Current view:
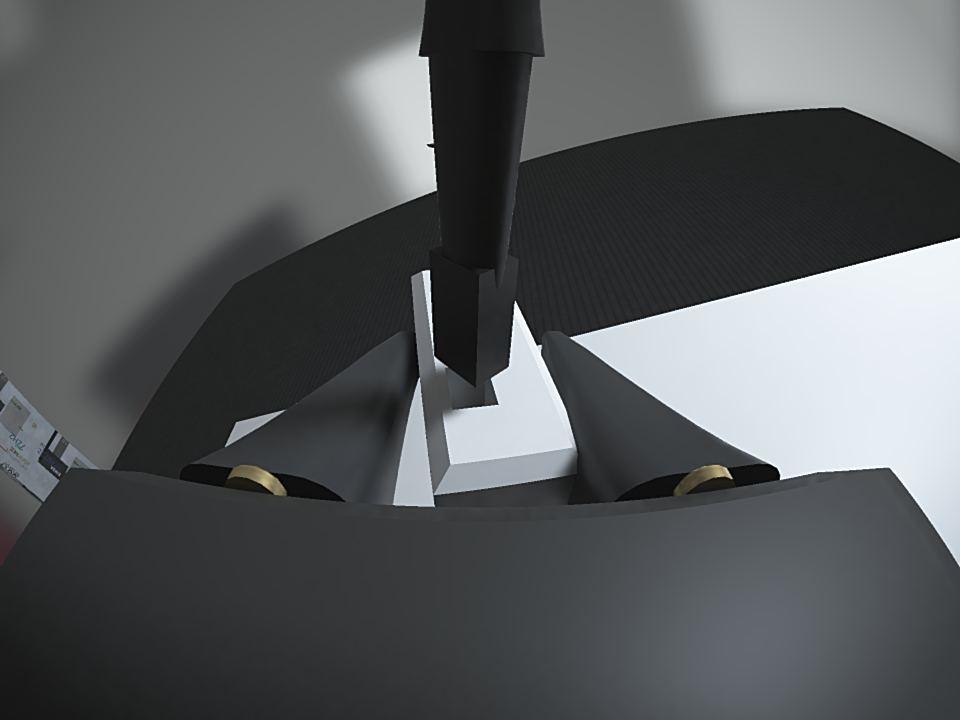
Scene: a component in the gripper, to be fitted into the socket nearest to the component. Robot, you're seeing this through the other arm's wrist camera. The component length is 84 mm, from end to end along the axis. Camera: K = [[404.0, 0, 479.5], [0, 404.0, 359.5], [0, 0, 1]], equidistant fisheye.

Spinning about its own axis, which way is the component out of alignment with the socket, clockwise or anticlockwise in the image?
It's out anticlockwise.
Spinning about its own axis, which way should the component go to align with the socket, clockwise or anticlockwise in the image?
It should go clockwise.
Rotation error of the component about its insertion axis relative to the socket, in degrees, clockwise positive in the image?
-33.4
